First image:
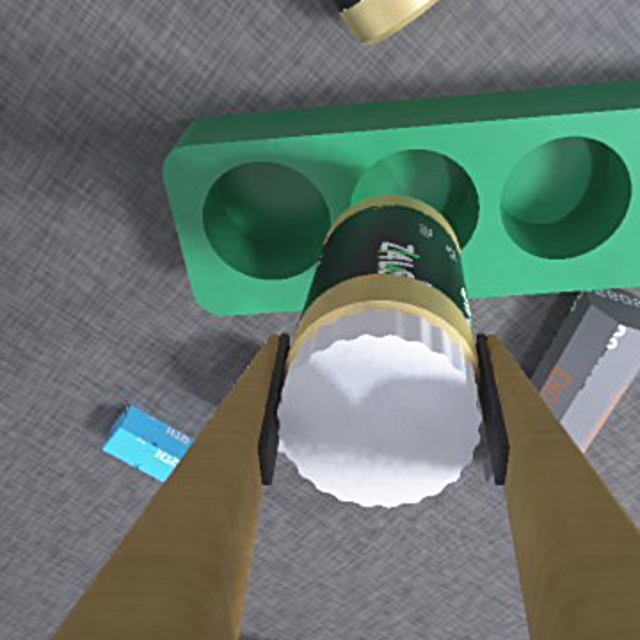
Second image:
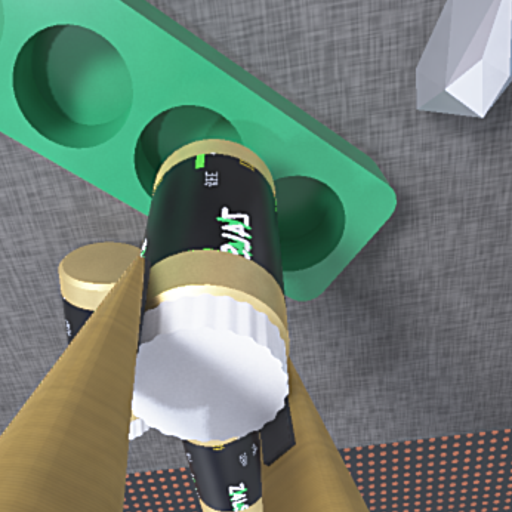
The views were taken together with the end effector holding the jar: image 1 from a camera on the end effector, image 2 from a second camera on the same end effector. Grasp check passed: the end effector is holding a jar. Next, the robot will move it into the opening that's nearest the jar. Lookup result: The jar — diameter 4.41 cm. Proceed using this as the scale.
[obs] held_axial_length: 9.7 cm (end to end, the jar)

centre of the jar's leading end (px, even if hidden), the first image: [391, 260]
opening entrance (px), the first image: [414, 212]
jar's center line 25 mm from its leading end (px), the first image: [389, 290]
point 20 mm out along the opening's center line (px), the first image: [417, 237]
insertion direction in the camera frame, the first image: [0.00, -0.57, 0.82]
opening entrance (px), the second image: [189, 162]
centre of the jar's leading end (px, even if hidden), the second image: [214, 193]
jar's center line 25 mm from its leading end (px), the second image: [212, 230]
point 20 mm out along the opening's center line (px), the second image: [189, 180]
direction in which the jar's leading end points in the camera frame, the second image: [0.04, -0.66, 0.75]
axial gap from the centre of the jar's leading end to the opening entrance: 27.8 mm
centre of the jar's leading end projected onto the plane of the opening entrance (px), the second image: [213, 166]
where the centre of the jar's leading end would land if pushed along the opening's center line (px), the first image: [390, 224]

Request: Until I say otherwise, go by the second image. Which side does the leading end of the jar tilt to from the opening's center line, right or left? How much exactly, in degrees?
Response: 2.3° right

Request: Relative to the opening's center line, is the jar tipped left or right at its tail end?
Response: left

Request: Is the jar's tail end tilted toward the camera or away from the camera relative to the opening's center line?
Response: away

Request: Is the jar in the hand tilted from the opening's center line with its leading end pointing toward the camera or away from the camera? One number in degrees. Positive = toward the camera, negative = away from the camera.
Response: 6.8

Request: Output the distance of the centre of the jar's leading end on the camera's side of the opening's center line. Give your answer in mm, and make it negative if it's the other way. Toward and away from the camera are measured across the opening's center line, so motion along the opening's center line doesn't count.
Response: -1.6

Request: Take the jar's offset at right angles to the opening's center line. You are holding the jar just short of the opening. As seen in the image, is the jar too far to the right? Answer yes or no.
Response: Yes

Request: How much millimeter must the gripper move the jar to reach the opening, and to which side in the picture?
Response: 9.5 mm to the left
